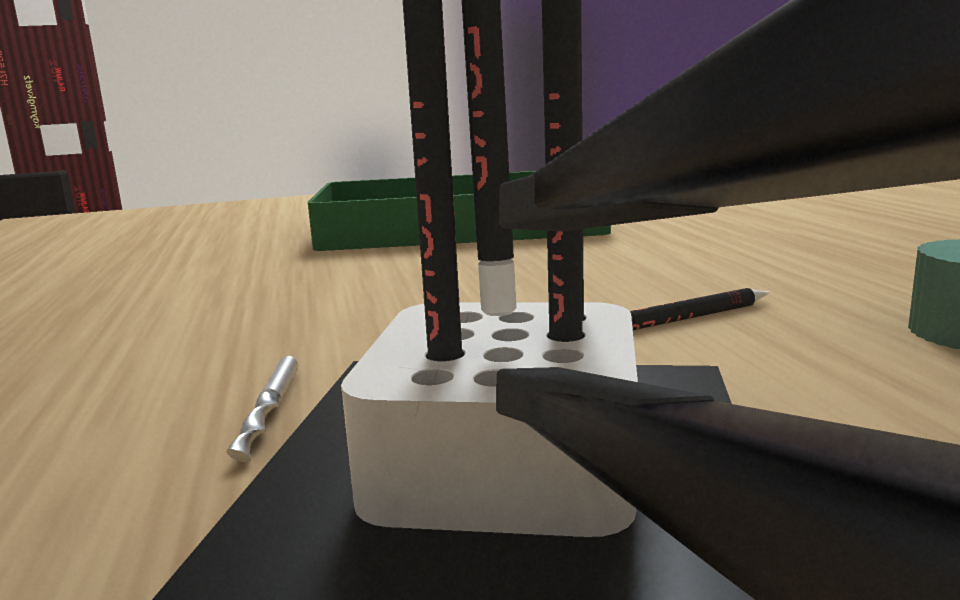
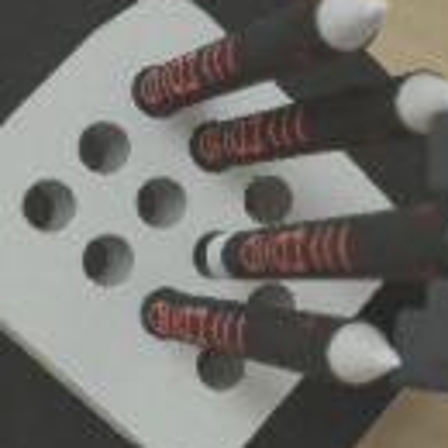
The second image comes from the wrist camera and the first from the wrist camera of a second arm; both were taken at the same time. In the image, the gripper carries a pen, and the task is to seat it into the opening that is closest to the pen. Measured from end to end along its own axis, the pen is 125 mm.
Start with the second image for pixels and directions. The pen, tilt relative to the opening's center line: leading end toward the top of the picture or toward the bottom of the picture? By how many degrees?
Down, 2°
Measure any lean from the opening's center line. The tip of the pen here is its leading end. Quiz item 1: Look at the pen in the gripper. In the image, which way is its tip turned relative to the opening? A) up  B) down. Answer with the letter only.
B
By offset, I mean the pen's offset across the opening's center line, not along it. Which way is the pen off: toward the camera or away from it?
Toward the camera, 1 mm.
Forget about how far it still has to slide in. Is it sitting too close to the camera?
Yes
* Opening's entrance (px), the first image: (503, 354)
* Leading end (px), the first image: (499, 312)
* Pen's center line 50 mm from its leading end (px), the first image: (485, 83)
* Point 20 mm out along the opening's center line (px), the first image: (499, 269)
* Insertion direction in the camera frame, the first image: [0.05, 0.96, 0.29]
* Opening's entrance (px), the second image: (218, 256)
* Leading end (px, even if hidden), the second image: (228, 256)
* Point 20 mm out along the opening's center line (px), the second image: (252, 257)
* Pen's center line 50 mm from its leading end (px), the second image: (306, 250)
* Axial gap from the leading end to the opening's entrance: 10 mm
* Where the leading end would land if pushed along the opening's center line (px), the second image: (212, 255)
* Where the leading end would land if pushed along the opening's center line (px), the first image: (500, 353)
